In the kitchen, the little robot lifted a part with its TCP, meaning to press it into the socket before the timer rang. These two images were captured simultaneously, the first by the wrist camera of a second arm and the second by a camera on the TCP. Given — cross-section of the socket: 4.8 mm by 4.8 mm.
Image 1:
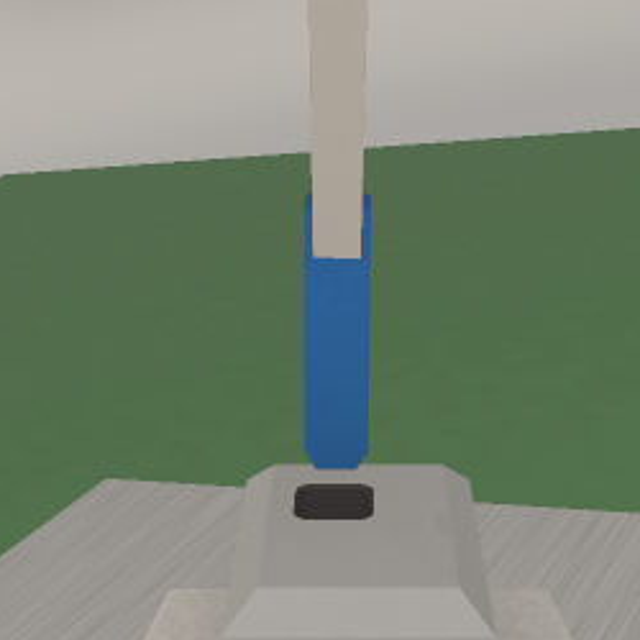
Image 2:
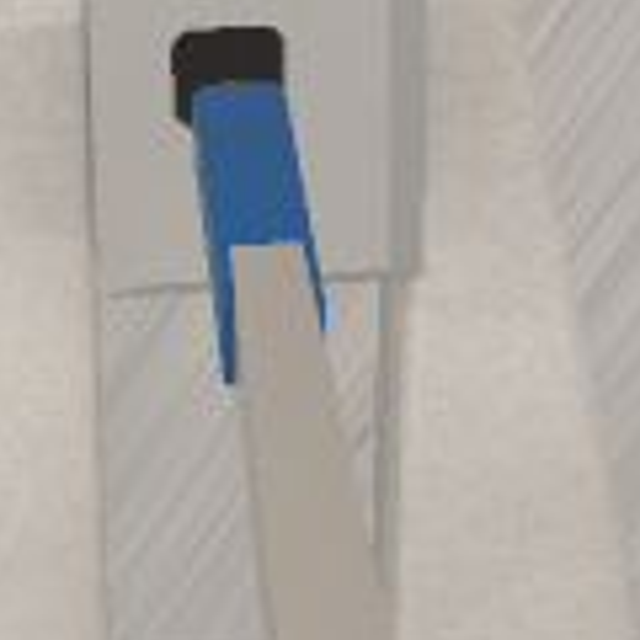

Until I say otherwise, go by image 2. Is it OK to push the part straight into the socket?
Yes. It's lined up and straight, so slide it straight in.
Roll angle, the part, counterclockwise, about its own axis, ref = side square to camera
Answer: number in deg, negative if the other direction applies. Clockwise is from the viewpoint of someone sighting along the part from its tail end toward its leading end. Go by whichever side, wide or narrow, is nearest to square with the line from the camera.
-7
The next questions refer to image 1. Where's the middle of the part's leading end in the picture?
(336, 461)
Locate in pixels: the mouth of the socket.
(334, 501)
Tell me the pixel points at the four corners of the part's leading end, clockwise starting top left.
(316, 452), (357, 452), (357, 470), (315, 470)
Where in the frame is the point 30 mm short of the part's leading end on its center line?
(338, 5)
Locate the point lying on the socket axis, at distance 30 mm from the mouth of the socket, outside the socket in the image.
(332, 50)
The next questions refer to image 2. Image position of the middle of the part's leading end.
(237, 109)
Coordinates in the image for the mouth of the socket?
(228, 76)
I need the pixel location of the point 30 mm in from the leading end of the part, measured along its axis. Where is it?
(307, 544)
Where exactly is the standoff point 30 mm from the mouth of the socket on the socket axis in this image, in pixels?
(289, 495)
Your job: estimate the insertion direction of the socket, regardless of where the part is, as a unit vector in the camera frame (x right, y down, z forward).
[-0.10, -0.38, 0.92]
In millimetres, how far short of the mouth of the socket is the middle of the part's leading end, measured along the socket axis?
3 mm
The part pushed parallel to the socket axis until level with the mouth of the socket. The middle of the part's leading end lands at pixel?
(232, 76)
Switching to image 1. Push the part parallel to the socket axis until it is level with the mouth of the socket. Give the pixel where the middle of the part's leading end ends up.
(336, 501)
